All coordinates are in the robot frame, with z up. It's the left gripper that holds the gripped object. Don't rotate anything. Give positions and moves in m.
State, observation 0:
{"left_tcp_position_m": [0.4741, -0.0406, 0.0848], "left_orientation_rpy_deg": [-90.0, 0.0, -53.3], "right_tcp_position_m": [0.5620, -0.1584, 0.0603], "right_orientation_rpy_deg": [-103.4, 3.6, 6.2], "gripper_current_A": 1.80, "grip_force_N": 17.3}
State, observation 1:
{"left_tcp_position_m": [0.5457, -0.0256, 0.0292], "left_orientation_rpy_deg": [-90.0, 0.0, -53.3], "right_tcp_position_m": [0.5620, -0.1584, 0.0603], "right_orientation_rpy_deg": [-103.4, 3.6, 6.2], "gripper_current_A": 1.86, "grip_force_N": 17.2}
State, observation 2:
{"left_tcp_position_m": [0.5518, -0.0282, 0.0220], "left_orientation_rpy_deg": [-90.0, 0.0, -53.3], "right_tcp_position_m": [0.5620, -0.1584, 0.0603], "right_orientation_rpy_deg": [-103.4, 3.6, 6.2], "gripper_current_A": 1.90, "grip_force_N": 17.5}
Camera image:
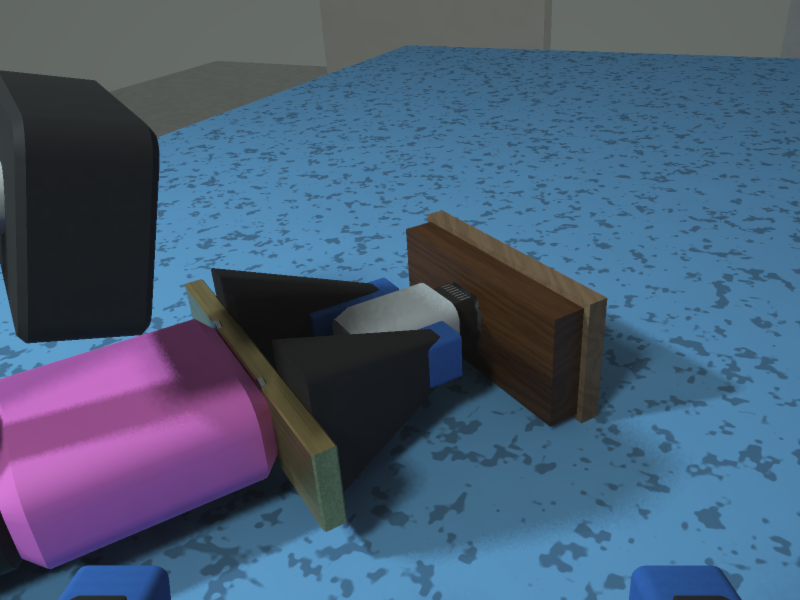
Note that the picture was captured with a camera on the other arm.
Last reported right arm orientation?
[-103.4, 3.6, 6.2]
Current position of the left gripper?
[0.5518, -0.0282, 0.0220]
